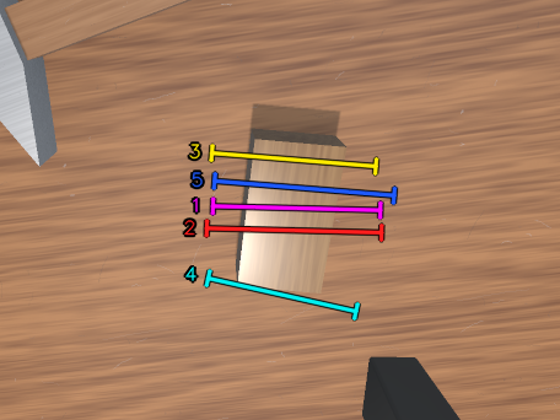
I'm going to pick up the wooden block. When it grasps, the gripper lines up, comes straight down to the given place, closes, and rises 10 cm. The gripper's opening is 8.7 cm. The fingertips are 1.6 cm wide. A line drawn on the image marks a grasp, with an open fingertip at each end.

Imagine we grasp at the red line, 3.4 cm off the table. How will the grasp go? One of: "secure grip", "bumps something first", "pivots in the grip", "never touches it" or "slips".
never touches it
